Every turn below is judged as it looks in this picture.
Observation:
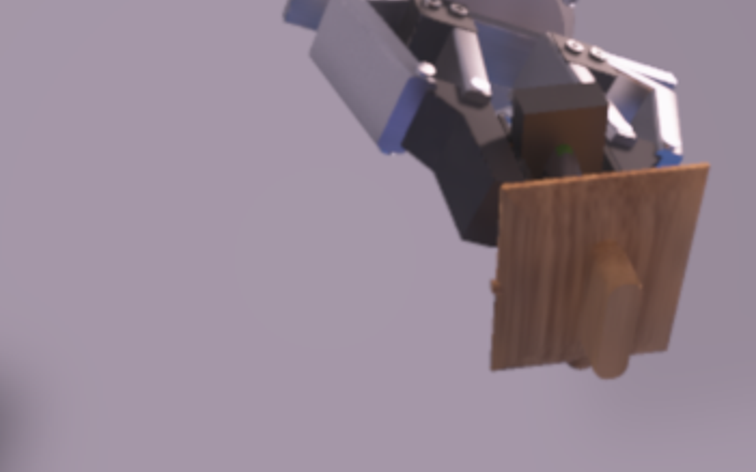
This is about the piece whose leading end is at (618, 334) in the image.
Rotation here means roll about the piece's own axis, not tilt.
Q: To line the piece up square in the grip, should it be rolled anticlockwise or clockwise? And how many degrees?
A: Clockwise, 24°
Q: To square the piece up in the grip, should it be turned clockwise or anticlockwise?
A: Clockwise
